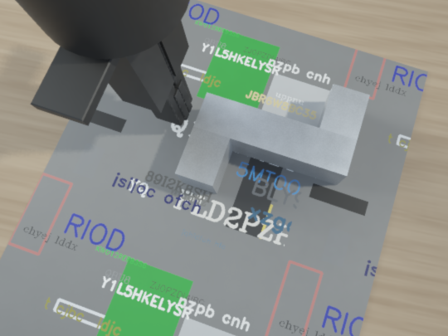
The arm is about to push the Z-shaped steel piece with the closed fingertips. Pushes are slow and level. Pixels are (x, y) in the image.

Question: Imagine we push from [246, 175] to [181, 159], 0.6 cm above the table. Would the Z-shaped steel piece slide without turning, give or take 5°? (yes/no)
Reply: no
